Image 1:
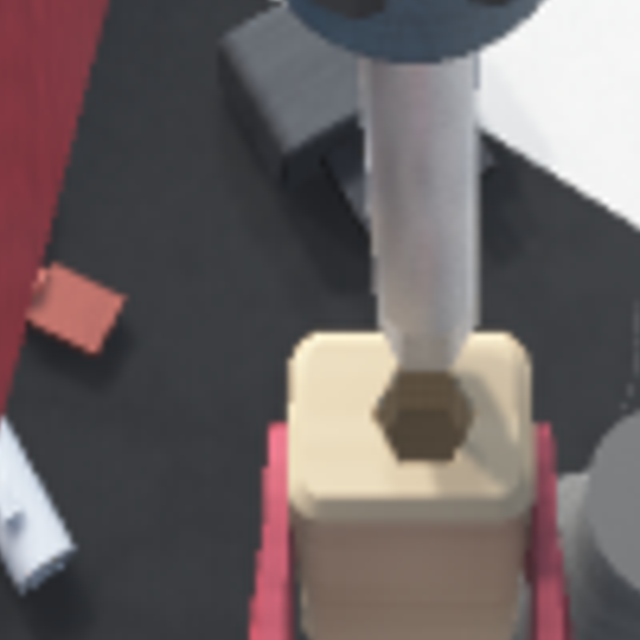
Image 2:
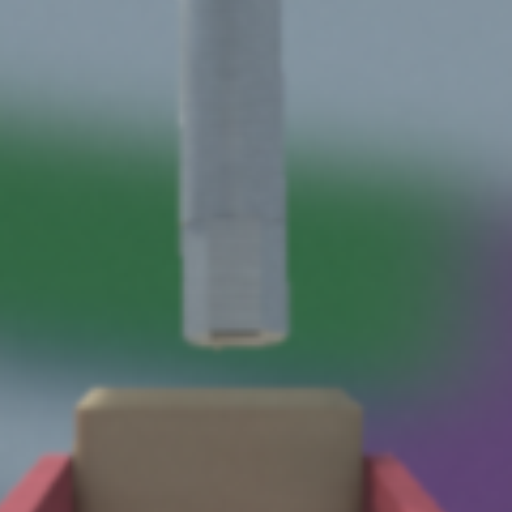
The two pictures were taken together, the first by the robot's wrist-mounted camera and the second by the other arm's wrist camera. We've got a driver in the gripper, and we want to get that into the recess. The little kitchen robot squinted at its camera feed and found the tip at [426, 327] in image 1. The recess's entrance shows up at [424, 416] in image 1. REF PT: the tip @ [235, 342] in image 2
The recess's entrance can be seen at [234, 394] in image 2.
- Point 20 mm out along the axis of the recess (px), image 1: [426, 334]

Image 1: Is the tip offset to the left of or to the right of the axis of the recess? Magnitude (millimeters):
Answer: 0.0 mm
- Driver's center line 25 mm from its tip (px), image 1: [423, 214]
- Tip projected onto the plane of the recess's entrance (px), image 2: [235, 400]
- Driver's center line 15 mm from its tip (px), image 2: [232, 167]
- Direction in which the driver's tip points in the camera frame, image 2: [0.02, 1.00, -0.05]
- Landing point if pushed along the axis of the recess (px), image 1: [426, 347]
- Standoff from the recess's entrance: 4.9 mm

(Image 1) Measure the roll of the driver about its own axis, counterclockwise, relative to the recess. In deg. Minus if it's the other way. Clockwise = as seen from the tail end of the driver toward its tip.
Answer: -2
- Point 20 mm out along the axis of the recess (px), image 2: [234, 149]

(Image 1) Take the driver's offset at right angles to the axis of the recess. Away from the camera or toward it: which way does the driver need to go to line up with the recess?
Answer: toward

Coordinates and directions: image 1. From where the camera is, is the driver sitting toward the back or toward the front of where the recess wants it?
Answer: back
